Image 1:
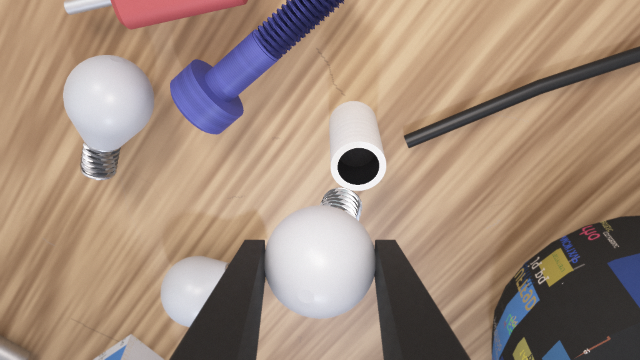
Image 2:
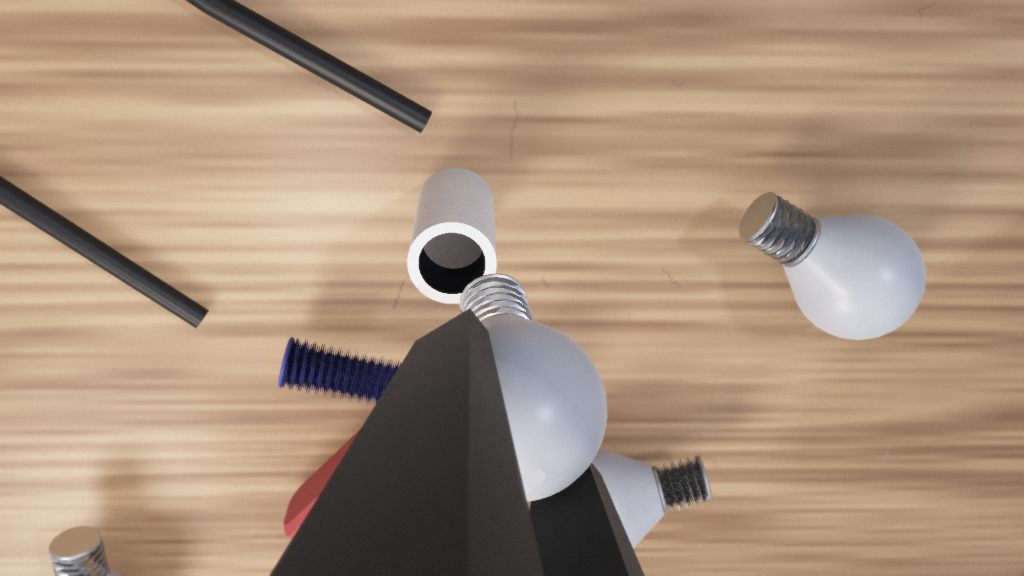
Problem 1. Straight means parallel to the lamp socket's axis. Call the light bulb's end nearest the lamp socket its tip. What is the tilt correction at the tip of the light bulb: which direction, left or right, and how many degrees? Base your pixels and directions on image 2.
Right, 7°

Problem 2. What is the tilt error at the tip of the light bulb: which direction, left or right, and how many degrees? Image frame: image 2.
Left, 7°

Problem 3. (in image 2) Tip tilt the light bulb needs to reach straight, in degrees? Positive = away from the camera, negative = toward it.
+11°

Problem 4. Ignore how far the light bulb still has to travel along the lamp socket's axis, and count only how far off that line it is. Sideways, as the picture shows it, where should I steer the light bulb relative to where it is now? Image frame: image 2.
Further left

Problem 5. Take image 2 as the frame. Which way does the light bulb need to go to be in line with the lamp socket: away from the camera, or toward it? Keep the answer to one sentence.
It needs to go toward the camera.

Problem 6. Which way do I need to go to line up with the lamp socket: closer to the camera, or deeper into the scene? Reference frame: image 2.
Closer to the camera.

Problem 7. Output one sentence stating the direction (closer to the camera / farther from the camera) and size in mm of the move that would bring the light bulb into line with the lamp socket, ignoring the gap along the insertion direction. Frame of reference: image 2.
Move it 1.0 mm closer to the camera.
